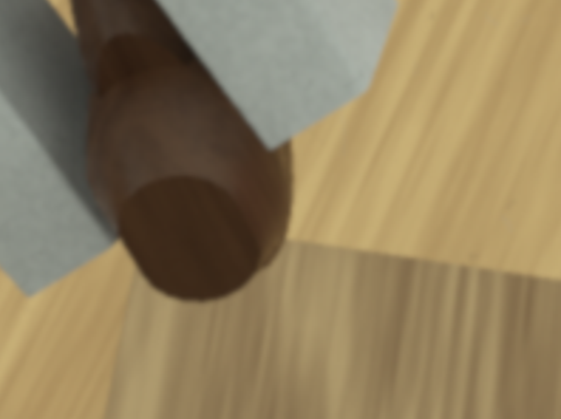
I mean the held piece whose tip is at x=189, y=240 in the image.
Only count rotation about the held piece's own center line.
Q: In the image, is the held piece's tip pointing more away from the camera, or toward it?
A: toward
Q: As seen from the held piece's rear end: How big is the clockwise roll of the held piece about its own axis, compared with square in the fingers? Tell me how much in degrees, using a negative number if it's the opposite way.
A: -15
